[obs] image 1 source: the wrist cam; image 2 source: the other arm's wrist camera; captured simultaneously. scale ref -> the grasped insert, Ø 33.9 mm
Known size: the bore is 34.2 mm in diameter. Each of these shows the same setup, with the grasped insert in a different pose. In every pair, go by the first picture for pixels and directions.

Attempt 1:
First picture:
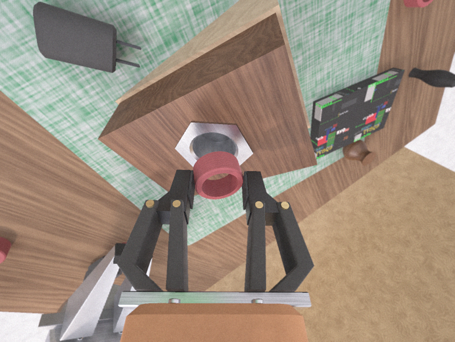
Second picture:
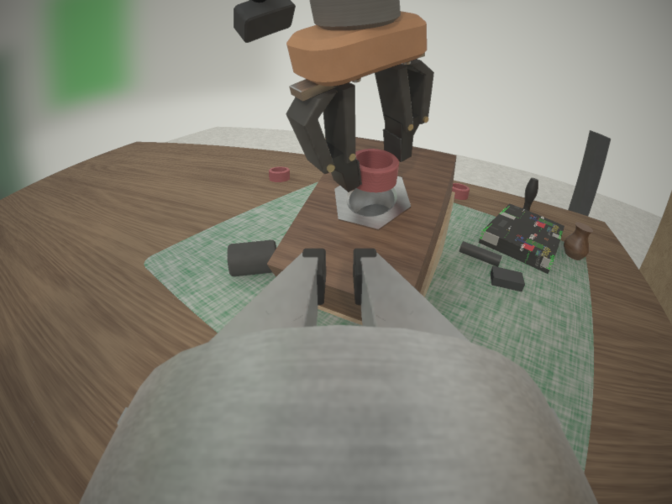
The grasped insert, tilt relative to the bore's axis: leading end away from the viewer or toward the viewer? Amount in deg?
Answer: 5.0° away
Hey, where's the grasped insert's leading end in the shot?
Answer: [216, 168]
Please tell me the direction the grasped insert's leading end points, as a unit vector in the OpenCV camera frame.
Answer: [-0.20, -0.75, 0.63]

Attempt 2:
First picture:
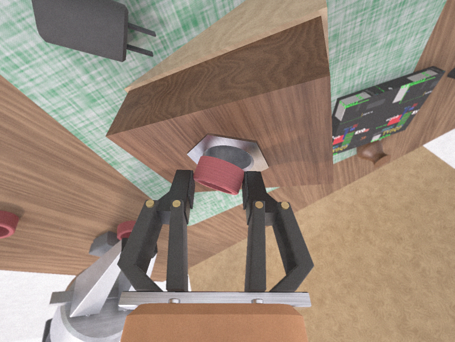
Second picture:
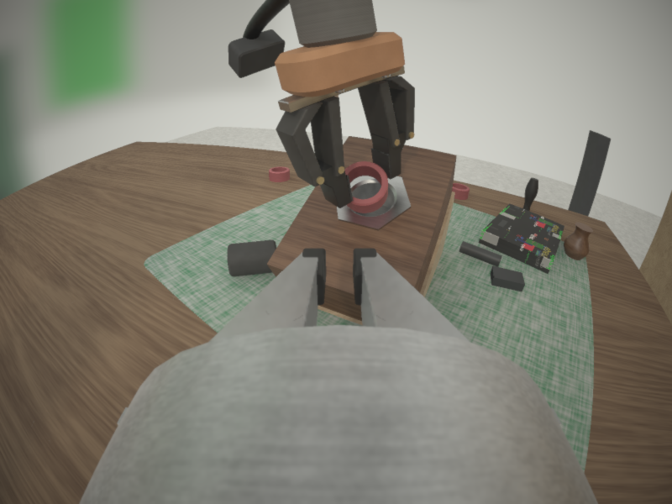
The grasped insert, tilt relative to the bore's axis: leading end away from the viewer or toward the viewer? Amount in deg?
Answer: 17.3° toward
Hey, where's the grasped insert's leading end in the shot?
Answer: [222, 166]
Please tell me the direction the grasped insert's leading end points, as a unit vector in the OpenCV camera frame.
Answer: [0.34, -0.92, 0.18]

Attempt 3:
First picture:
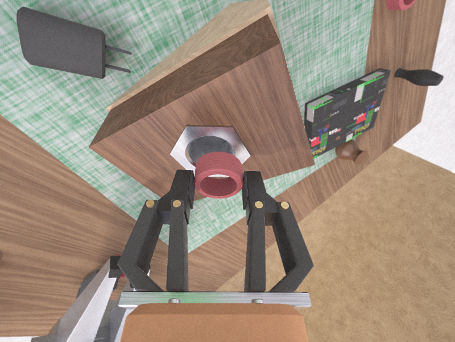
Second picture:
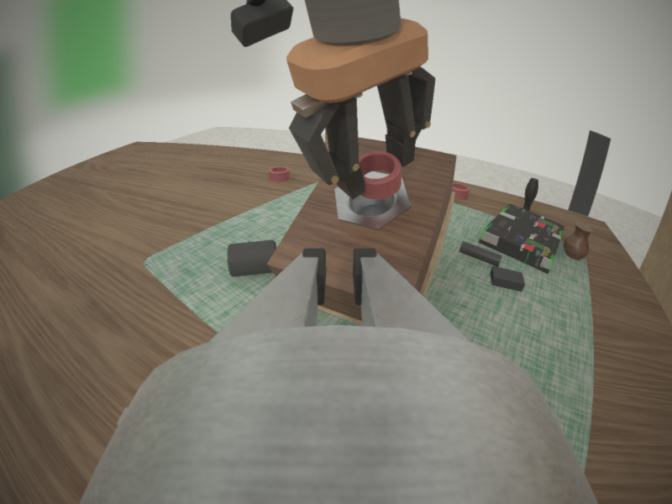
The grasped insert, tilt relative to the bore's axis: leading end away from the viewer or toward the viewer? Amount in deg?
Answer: 0.0°
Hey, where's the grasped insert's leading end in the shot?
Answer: [218, 168]
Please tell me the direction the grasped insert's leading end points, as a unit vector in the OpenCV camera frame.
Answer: [0.00, -0.78, 0.62]

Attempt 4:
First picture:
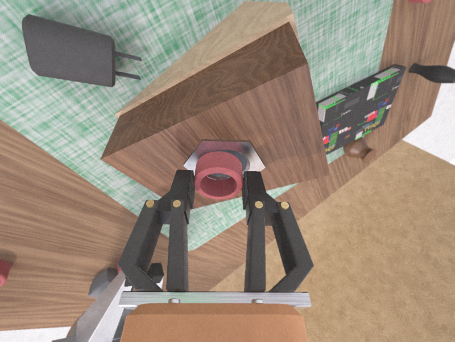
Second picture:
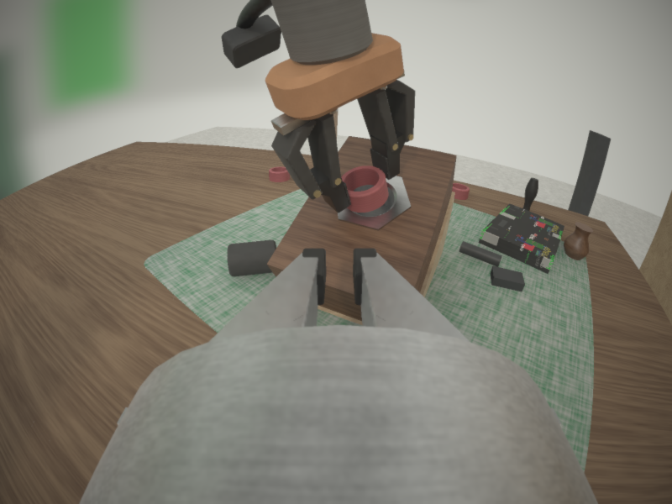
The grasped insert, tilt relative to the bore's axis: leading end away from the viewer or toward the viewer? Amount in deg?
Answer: 7.2° away
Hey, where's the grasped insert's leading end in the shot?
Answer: [219, 168]
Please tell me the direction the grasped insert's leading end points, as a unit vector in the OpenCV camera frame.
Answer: [0.01, -0.74, 0.67]

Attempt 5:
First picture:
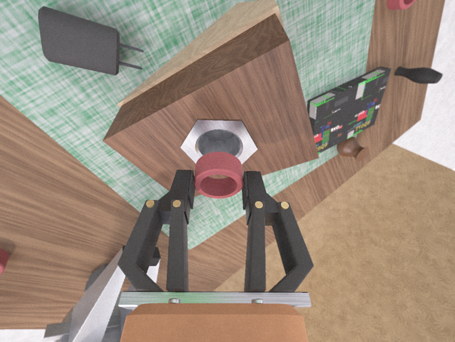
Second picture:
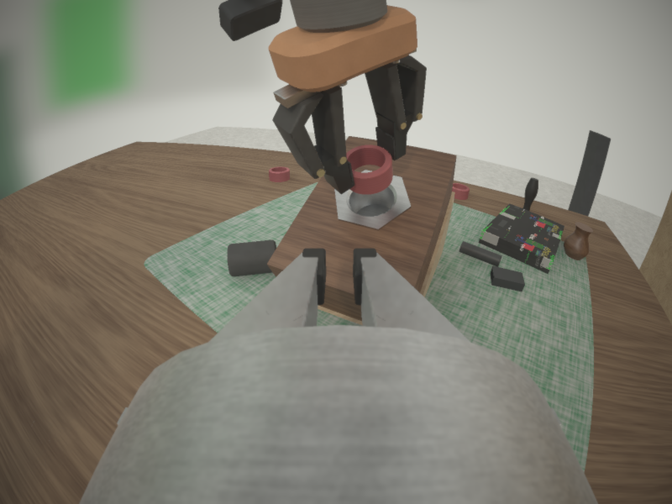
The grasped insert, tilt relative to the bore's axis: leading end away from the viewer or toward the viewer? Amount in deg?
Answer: 0.0°
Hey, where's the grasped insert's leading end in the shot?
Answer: [218, 168]
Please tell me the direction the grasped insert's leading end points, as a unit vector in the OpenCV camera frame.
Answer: [-0.01, -0.78, 0.62]
